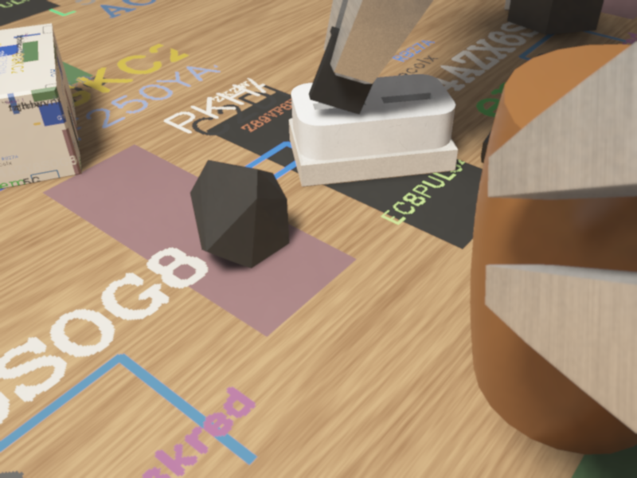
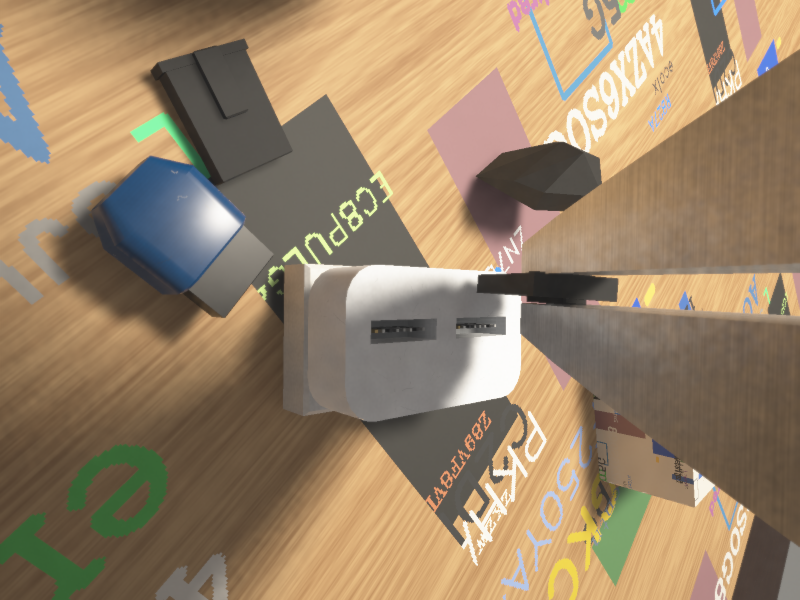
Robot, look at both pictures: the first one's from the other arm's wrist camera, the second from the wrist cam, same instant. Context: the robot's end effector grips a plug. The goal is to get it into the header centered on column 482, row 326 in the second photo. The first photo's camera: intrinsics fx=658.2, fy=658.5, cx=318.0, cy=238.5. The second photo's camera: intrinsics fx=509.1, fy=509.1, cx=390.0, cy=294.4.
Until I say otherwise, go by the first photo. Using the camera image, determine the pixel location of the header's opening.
(339,104)
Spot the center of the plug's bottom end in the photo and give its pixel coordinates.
(333,104)
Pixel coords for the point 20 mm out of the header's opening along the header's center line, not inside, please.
(339,53)
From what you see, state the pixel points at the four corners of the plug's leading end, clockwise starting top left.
(307,94), (357,109), (359,115), (309,100)
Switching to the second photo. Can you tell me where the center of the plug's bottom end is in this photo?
(510,286)
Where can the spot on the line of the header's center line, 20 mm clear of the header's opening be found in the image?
(552,331)
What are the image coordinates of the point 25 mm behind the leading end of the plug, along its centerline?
(576,286)
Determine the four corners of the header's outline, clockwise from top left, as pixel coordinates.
(456,317), (506,316), (506,335), (456,338)
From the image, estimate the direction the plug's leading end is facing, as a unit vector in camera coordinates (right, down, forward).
[-0.31, -0.02, 0.95]
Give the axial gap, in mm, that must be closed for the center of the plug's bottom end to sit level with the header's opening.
6 mm
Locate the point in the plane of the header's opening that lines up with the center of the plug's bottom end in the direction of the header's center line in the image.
(492,286)
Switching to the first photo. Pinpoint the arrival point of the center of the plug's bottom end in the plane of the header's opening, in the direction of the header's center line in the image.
(333,119)
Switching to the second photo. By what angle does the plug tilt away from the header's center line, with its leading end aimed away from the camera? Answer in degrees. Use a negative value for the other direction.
21.8
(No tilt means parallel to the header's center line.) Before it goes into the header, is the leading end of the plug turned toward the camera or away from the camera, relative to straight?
away
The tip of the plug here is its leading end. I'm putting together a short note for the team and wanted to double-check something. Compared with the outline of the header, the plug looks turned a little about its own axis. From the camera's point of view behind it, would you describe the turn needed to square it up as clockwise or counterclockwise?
Counterclockwise
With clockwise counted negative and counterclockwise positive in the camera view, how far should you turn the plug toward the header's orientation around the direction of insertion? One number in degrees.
+2.8°
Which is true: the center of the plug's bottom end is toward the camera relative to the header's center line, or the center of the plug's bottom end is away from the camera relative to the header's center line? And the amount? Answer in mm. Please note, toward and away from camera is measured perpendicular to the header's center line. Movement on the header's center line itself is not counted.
Away, 4 mm
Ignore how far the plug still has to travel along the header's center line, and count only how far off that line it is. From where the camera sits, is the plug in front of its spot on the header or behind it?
behind
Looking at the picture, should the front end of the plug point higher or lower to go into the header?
lower
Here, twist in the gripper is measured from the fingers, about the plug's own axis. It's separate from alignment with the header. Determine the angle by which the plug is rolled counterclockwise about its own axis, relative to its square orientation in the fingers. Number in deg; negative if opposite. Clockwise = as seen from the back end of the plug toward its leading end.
-2.8
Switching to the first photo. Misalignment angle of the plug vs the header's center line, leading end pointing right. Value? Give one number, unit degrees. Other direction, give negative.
-21.2
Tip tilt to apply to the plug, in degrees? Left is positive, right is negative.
-21.2°
